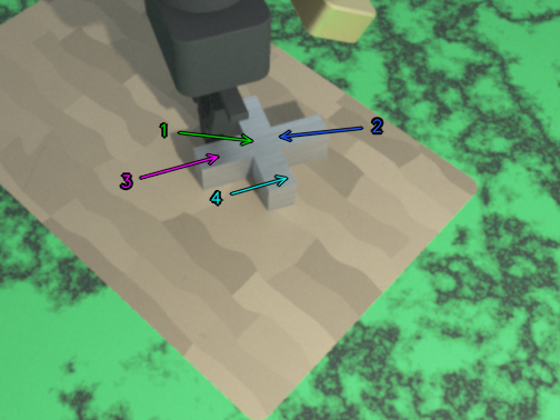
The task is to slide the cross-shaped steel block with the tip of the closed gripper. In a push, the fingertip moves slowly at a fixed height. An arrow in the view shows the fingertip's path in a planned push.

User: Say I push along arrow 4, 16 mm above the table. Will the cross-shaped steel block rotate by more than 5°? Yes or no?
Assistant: Yes
